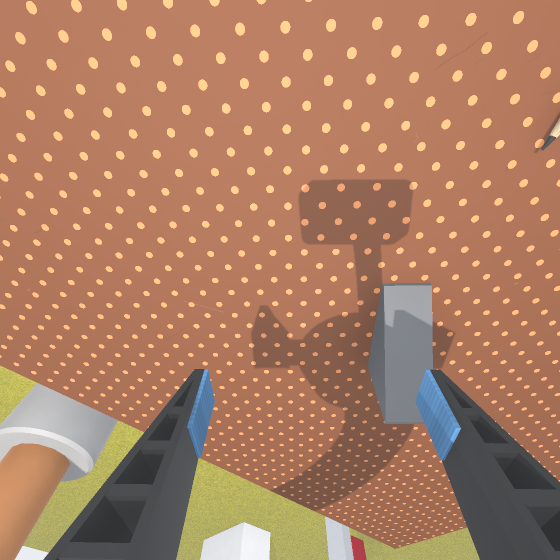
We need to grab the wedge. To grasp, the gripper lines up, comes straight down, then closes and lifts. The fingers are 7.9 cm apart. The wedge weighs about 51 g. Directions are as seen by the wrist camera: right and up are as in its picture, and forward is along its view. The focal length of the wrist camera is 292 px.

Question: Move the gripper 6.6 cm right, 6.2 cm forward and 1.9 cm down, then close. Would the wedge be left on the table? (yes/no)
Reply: yes
